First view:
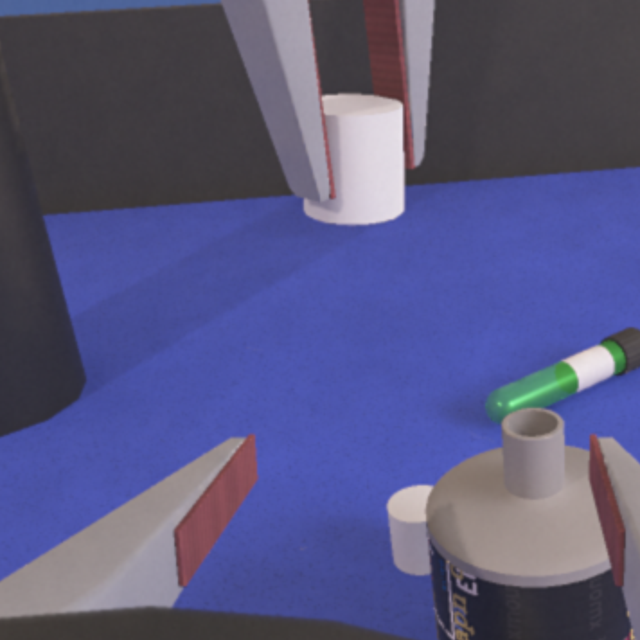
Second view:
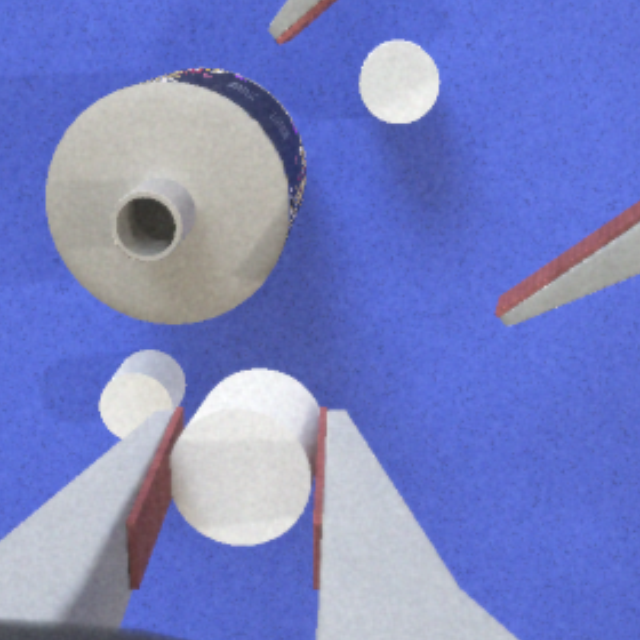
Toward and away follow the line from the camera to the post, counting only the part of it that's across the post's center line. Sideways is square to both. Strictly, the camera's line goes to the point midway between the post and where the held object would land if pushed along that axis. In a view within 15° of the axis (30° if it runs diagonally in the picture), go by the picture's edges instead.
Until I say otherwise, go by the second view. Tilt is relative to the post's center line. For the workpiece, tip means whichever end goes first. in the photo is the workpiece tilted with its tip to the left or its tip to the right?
right
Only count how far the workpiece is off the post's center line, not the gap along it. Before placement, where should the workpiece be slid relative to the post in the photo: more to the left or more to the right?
It should be slid more to the left.
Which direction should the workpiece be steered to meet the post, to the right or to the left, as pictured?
It should be steered to the left.
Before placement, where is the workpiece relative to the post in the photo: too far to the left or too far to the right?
It's too far to the right.
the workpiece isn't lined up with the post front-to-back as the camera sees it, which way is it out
back, away from the camera
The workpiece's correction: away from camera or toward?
Toward the camera.
